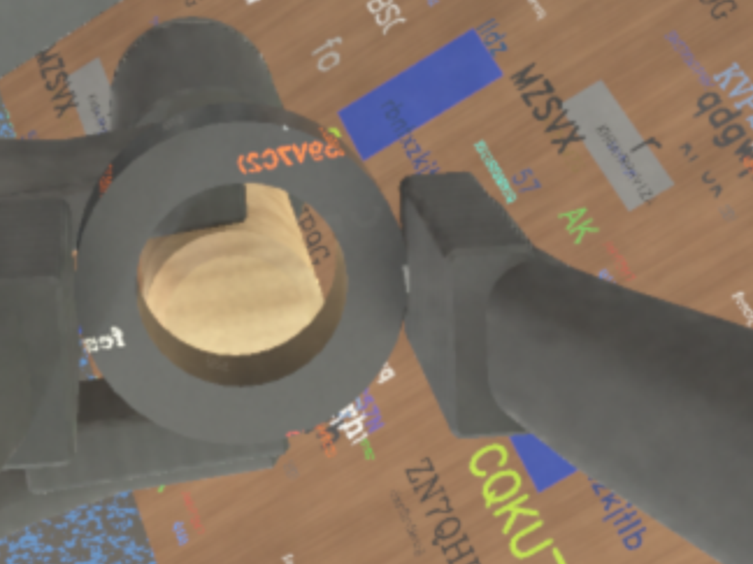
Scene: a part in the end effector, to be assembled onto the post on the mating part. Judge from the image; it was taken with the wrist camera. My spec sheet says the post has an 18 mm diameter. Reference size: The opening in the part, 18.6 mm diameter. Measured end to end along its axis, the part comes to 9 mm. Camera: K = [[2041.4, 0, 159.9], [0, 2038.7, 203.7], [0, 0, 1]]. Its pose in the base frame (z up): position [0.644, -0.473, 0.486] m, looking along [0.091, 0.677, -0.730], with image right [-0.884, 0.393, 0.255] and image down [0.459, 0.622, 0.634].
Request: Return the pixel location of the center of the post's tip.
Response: (235, 324)

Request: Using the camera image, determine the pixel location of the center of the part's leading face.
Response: (235, 258)

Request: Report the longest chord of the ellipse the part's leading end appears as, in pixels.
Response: 319 px

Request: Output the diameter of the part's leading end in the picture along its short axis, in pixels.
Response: 305 px

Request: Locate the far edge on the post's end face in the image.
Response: (249, 389)

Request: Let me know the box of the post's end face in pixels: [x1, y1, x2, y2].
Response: [165, 255, 306, 391]

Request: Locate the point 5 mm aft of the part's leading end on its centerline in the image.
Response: (238, 272)

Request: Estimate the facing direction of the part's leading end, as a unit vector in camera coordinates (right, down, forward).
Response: [-0.02, -0.23, 0.97]

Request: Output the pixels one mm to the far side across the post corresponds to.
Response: 9.7

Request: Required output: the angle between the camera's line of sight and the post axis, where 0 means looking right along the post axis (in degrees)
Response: 17°

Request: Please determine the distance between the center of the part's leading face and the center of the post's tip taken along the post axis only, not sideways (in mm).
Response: 11.6 mm

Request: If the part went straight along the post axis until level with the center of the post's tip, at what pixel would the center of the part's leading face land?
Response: (229, 228)

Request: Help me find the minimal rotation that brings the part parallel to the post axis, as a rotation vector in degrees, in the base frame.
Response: [0, 0, 0]

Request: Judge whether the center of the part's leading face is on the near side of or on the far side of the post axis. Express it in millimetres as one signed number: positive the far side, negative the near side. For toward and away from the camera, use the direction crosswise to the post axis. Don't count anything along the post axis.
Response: -9.7

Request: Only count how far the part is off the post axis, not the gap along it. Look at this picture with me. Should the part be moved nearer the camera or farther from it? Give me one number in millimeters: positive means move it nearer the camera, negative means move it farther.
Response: -9.7 mm

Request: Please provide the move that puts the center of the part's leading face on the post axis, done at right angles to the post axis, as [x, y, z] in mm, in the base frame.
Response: [3.9, 7.7, 4.6]

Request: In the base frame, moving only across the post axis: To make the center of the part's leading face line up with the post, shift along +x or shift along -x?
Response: +x

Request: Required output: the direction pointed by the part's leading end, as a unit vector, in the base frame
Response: [0.00, 0.51, -0.86]
